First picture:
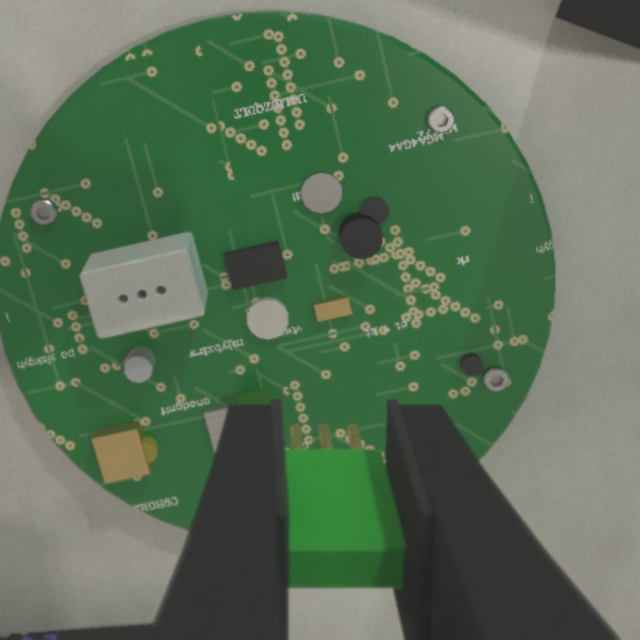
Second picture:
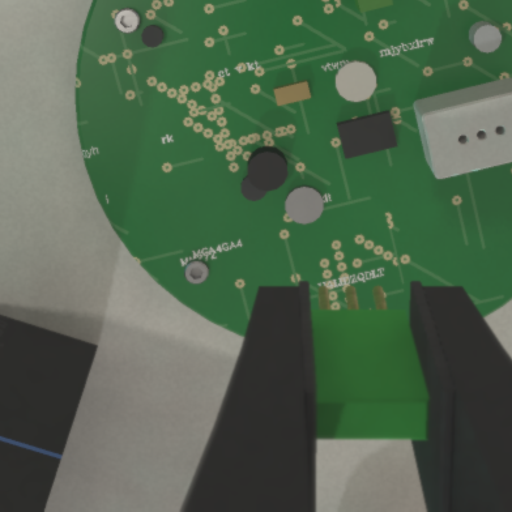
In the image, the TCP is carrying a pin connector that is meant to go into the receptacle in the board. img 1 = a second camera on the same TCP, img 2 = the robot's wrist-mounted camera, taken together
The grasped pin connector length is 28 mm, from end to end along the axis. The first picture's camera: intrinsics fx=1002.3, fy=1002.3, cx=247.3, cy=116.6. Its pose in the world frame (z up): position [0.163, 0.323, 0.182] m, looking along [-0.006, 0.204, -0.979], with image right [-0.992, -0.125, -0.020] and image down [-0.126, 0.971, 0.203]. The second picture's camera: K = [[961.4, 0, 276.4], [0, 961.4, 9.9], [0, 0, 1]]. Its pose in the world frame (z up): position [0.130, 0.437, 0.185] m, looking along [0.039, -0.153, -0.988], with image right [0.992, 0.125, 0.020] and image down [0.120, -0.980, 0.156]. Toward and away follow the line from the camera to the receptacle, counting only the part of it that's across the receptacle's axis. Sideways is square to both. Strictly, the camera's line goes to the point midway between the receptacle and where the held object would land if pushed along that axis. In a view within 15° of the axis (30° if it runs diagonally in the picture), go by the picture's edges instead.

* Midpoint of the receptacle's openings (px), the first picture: (142, 295)
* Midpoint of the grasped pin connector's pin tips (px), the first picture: (324, 428)
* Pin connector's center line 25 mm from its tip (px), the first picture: (343, 551)
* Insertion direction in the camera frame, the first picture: [0.02, -0.20, 0.98]
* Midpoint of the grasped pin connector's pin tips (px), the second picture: (350, 290)
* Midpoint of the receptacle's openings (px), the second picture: (481, 135)
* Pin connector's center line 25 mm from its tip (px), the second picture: (368, 404)
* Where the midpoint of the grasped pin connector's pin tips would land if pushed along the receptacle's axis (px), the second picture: (322, 159)
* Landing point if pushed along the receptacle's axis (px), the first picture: (307, 272)
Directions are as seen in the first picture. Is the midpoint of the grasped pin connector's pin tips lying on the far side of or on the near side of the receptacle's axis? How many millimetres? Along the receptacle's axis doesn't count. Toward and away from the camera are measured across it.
Near side, 8 mm
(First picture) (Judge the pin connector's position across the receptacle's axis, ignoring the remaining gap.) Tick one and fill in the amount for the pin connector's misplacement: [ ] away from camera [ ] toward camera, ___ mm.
Toward camera, 8 mm
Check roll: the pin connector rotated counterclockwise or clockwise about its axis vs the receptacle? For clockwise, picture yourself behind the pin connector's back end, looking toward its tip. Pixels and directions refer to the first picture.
Clockwise
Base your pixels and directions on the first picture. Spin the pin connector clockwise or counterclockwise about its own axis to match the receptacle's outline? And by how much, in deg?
Counterclockwise, 14 degrees
